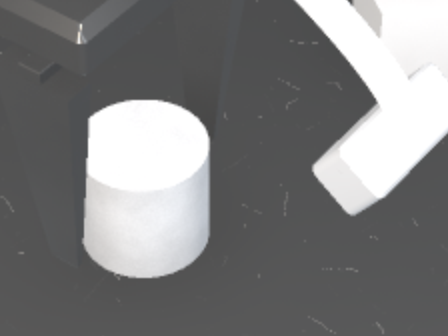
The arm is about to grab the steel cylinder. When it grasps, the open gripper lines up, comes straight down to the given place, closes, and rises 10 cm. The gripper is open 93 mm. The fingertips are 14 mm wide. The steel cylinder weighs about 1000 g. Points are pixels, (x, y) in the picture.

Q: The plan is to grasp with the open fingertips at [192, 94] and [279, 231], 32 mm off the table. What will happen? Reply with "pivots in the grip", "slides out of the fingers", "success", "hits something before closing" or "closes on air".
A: closes on air
